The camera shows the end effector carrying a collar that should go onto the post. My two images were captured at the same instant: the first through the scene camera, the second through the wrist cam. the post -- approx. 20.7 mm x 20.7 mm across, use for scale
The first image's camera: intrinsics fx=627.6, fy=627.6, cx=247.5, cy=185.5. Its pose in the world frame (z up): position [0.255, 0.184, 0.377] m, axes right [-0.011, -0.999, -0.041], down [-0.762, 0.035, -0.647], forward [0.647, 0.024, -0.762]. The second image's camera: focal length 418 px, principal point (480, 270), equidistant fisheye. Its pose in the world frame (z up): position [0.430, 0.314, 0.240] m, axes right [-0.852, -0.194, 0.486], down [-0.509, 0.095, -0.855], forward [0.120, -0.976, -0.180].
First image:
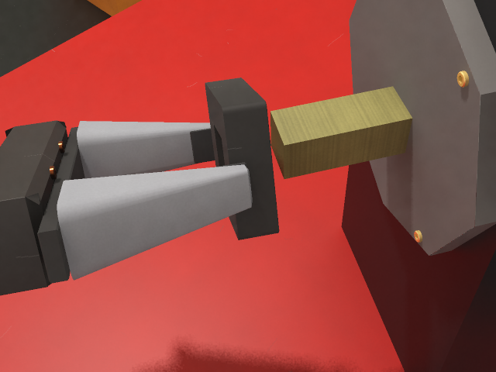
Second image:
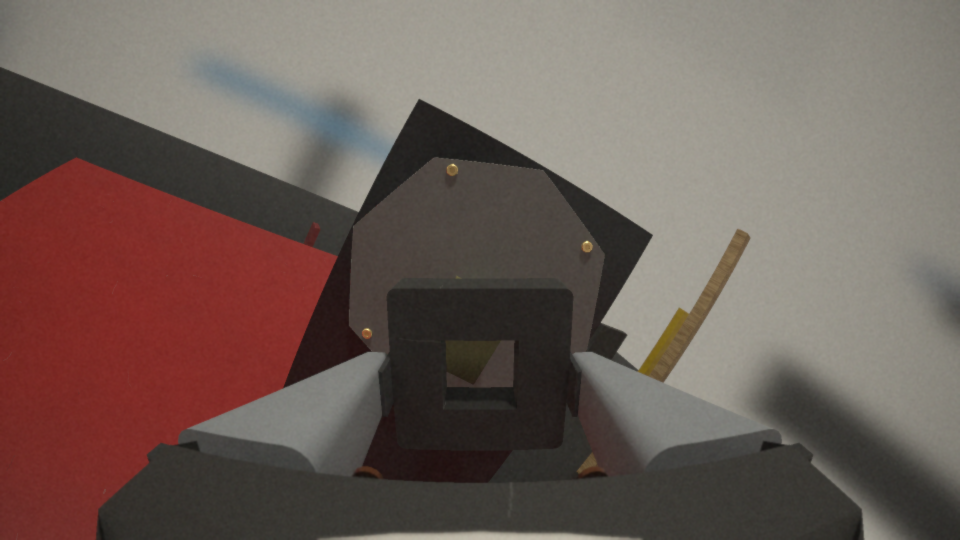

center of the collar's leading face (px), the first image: (259, 151)
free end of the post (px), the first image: (277, 145)
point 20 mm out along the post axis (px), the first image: (231, 155)
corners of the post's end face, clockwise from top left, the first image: (270, 111), (284, 145), (284, 179), (271, 145)
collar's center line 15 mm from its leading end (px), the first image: (223, 156)
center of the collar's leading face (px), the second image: (479, 356)
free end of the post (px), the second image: (461, 349)
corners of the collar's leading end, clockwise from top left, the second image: (397, 278), (562, 278), (554, 423), (405, 423)
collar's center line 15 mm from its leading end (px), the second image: (479, 375)
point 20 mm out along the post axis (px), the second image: (459, 375)
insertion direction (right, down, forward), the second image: [-0.01, -0.21, 0.98]
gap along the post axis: 9.0 mm
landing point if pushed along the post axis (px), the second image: (479, 346)
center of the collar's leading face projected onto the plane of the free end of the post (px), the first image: (280, 146)
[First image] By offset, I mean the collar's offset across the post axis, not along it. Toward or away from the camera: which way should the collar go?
Away from the camera
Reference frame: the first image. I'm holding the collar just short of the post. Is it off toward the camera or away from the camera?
It's off toward the camera.
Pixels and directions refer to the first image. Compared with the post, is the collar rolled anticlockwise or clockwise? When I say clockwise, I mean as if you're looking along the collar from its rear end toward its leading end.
anticlockwise
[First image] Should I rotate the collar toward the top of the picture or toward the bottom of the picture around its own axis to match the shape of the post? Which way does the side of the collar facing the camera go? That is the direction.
down
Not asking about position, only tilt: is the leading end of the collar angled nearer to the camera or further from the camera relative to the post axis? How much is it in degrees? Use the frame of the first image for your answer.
0°
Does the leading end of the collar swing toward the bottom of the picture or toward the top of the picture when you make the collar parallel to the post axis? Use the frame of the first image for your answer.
up
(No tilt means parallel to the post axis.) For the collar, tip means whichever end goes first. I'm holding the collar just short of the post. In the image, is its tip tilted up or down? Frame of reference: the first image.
Down
